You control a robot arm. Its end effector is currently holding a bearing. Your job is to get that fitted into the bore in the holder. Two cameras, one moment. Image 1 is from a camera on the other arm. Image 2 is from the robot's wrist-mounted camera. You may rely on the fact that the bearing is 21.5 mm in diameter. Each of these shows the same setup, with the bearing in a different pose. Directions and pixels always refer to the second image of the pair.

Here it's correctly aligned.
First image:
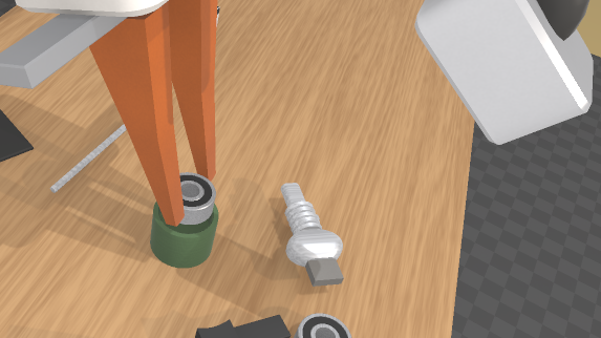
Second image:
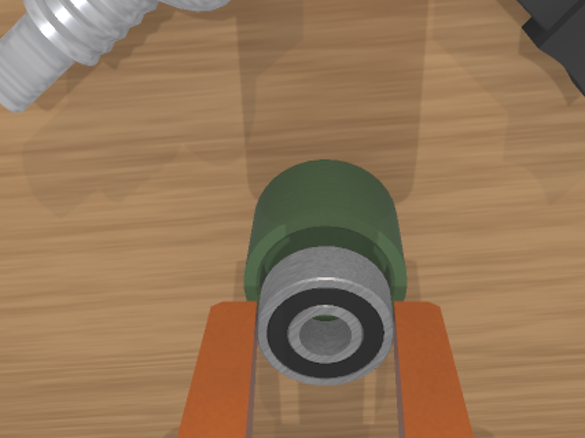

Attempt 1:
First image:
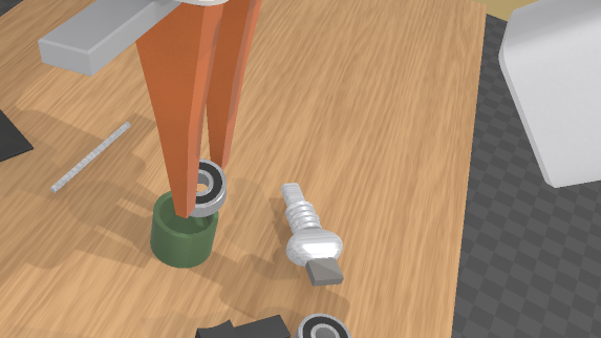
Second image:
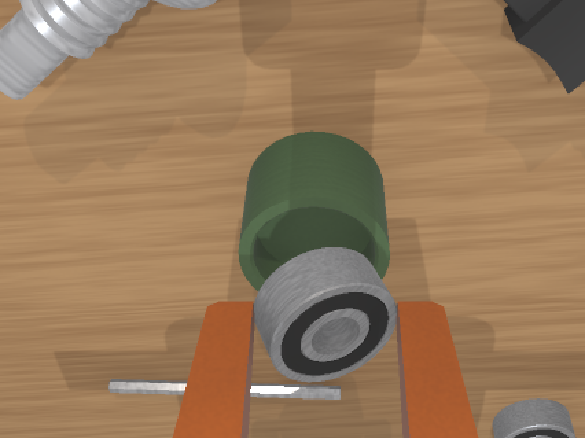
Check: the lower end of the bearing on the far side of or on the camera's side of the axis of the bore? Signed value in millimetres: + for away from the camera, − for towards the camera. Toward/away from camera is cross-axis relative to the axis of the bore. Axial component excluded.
-4
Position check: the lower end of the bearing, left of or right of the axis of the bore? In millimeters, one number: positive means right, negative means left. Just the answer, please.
0
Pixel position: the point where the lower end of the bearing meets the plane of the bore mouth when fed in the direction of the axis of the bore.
(316, 239)
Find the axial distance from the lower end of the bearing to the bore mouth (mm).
15 mm

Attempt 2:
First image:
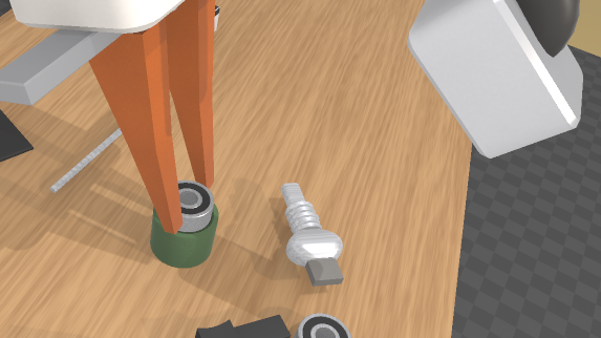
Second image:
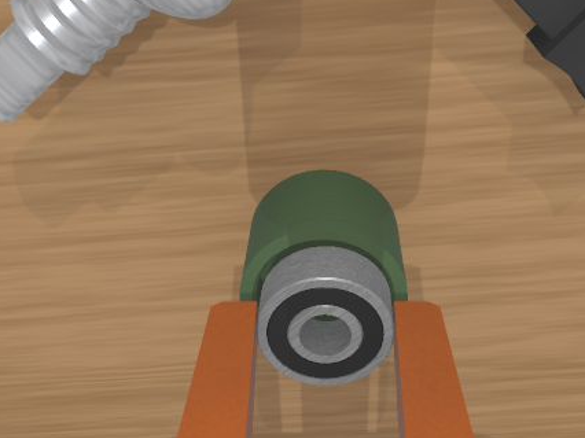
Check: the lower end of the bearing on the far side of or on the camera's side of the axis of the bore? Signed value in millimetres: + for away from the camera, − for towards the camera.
0
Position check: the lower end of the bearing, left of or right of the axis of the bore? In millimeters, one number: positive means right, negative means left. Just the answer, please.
0
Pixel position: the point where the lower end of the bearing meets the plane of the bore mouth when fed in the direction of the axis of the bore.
(325, 301)
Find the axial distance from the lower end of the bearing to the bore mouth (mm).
0 mm
